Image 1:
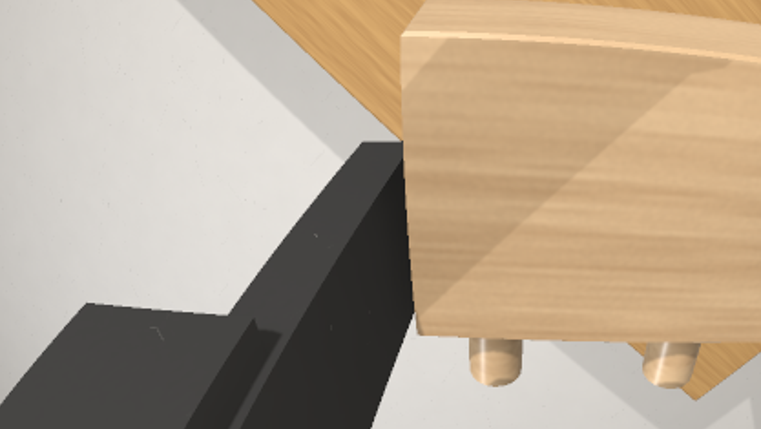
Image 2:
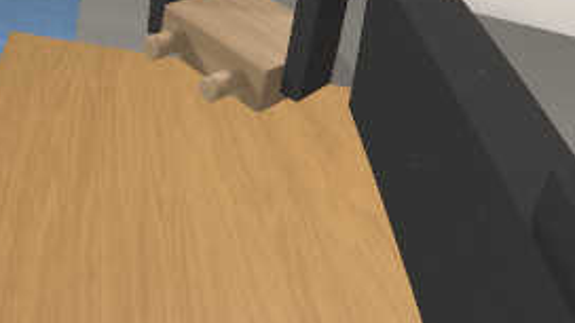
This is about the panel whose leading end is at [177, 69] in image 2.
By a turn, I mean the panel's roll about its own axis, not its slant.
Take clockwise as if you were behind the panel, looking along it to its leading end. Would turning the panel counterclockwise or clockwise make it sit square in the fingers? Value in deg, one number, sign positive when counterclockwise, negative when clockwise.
-6

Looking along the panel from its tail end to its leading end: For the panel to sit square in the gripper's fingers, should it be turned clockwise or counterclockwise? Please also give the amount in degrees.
Clockwise, 6°

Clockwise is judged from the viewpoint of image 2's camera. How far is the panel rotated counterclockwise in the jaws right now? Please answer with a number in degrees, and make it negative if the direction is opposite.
-6
